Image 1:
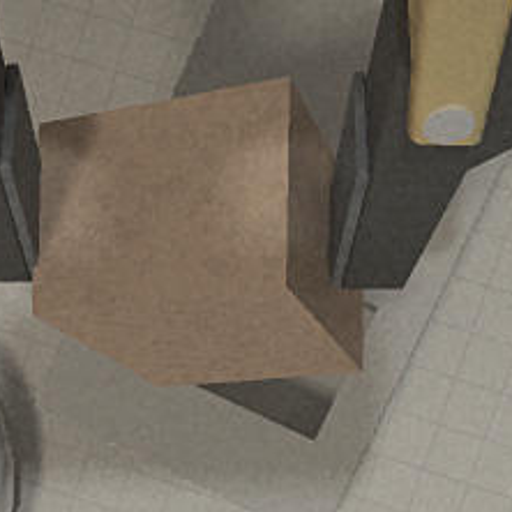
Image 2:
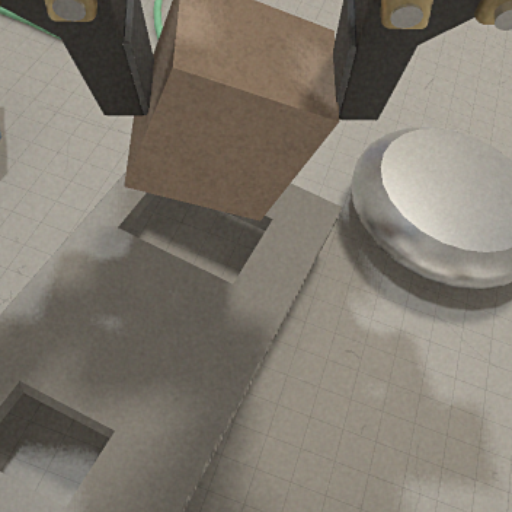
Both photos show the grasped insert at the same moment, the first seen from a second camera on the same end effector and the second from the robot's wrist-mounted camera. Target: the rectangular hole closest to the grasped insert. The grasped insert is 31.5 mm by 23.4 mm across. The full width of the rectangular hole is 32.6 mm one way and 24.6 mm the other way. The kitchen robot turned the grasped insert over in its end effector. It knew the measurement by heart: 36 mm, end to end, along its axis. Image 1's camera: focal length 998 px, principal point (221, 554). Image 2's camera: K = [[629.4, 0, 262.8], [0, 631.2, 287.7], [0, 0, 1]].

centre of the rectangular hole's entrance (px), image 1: (259, 335)
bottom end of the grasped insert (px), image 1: (258, 301)
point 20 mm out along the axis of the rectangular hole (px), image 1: (246, 312)
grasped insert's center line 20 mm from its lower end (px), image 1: (208, 252)
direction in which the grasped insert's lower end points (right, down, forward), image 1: [0.36, 0.08, 0.93]
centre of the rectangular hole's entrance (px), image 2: (197, 223)
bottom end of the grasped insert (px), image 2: (198, 161)
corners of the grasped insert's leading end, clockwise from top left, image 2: (135, 102), (261, 140), (260, 221), (124, 186)
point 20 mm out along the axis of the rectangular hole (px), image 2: (205, 168)
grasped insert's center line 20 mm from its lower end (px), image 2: (229, 105)
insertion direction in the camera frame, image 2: [-0.18, 0.55, 0.81]
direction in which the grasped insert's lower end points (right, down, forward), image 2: [-0.40, 0.41, 0.82]
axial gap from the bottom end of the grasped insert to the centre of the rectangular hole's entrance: 22.8 mm
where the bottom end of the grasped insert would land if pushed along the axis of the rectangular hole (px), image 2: (189, 225)
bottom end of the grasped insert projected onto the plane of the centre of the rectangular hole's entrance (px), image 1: (271, 328)
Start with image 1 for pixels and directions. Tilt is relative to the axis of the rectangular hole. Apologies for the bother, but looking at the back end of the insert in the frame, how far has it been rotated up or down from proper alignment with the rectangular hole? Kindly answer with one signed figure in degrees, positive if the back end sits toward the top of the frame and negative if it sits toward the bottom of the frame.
+7°
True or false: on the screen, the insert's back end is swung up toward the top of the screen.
True
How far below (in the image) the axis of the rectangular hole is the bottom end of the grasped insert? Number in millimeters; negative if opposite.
-1.0
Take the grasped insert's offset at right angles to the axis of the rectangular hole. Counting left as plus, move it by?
2.1 mm
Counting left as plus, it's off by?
-2.1 mm
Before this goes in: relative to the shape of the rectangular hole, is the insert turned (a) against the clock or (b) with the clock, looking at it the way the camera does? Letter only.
a
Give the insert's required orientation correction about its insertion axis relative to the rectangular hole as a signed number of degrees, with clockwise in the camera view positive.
26°
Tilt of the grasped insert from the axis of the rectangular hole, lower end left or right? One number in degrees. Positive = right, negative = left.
13
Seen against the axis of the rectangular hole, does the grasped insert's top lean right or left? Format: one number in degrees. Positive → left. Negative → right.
13
